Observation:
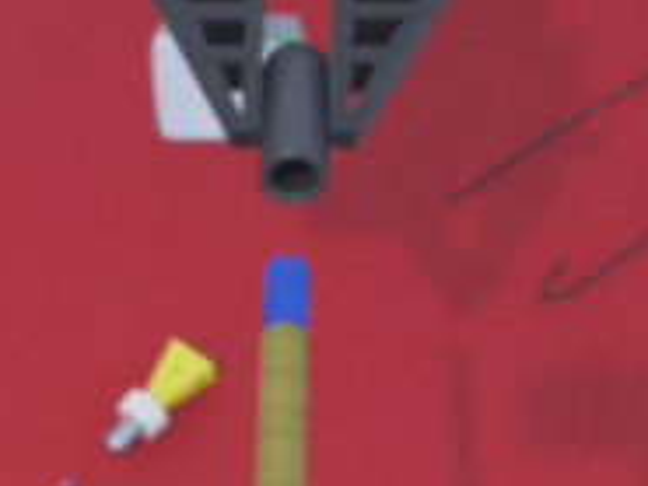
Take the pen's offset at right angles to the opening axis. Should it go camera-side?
Yes.
